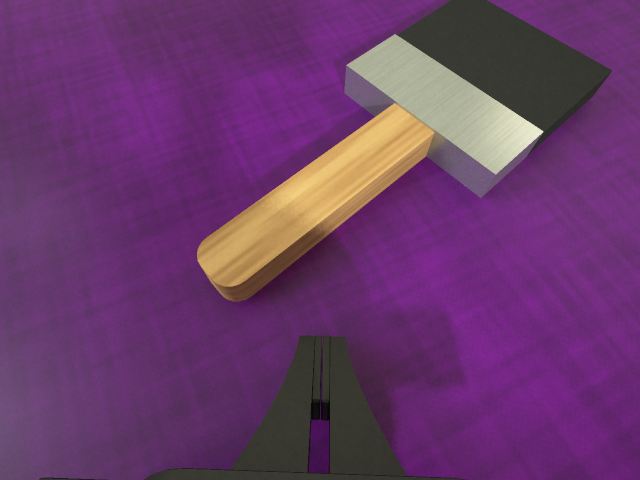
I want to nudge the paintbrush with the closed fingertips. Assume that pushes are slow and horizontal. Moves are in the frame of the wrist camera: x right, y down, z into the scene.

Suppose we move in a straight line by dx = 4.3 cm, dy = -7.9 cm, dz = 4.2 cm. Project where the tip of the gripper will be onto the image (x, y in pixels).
(437, 100)

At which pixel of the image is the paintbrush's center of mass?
(431, 113)

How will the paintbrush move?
It slides along with almost no turn.

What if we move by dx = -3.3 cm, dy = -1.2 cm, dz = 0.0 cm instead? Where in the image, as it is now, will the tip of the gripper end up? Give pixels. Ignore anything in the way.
(198, 300)
